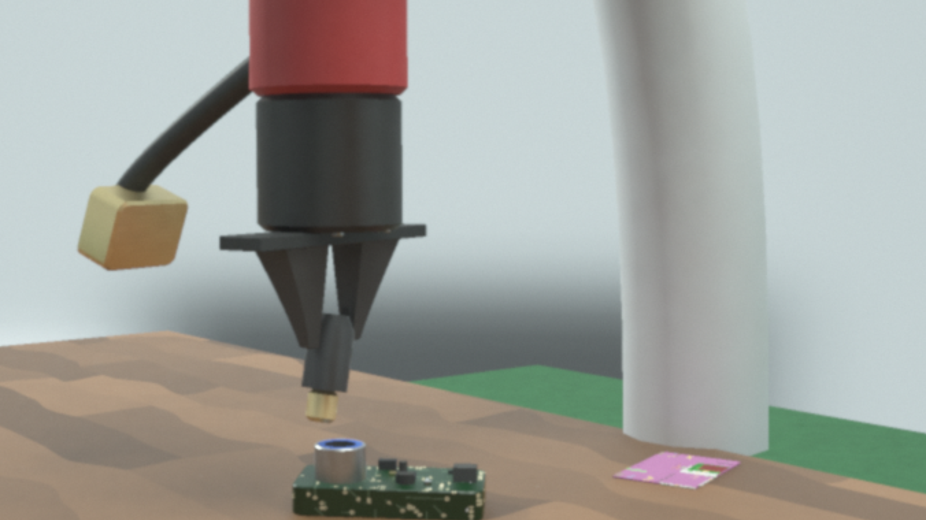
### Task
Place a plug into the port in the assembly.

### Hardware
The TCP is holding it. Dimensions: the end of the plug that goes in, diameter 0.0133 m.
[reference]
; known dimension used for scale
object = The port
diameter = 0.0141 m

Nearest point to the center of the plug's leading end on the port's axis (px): [340, 419]
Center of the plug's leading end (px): [319, 421]
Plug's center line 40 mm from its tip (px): [331, 330]
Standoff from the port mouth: 11.1 mm
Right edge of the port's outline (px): [356, 443]
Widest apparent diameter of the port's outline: 32 px
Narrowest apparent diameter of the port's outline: 7 px
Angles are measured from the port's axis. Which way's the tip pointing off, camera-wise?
Toward the camera.
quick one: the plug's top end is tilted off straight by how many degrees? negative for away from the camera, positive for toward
-9°
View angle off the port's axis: 78 deg
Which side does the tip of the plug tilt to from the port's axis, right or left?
Left
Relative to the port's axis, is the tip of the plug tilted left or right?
Left
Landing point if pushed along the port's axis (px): [320, 447]
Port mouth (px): [340, 444]
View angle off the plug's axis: 88 deg
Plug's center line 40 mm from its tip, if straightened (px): [319, 330]
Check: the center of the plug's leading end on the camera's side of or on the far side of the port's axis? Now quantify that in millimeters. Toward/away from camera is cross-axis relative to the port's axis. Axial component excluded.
Can't tell exactly from this view: probably between 12.0 mm to the camera's side and 0.0 mm. I'd look again from closer, or from another side.
